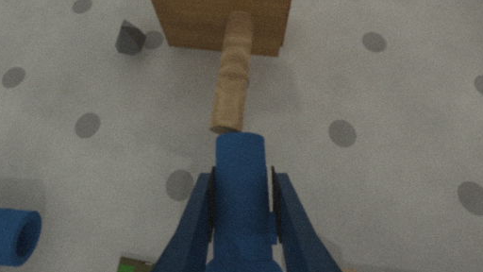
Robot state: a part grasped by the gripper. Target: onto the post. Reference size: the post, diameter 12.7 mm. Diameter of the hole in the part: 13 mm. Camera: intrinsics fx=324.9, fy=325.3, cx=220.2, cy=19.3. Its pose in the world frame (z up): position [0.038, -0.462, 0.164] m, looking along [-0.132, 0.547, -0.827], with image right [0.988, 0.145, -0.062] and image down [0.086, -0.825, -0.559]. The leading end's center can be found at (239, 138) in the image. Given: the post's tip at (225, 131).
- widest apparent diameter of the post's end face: 33 px
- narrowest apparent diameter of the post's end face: 9 px
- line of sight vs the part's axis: 76 deg
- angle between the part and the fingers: 60 deg
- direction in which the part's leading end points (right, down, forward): [0.01, -0.83, 0.56]
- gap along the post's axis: 1 mm
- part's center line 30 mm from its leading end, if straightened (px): (229, 230)
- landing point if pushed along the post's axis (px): (240, 134)

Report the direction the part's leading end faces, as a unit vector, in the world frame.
[-0.14, 0.99, 0.00]

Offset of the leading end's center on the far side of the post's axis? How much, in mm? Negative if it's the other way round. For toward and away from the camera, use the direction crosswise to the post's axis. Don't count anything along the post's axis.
+2

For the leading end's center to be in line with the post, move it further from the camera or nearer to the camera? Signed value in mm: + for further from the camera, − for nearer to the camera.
-2

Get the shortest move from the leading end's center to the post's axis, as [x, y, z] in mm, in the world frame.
[-5.6, 0.0, 2.0]

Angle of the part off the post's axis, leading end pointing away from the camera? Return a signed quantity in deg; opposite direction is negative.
+1

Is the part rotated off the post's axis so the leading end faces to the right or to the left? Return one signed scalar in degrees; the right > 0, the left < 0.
-8
